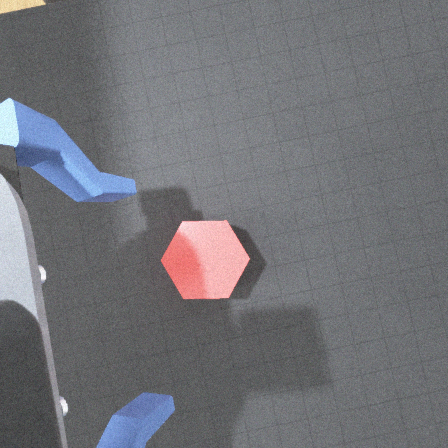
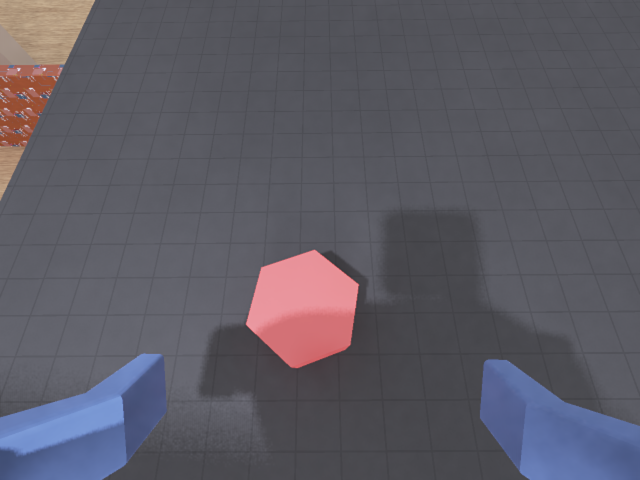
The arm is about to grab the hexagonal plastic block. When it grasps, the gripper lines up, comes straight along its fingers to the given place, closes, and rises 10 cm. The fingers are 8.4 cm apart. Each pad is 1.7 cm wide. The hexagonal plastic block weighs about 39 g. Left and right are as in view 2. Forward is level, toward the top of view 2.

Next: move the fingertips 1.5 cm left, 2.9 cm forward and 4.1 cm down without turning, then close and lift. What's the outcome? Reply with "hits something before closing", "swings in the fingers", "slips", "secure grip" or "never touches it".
secure grip

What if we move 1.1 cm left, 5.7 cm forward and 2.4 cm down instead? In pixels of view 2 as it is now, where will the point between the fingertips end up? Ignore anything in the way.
[294, 231]

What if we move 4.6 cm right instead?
[497, 387]
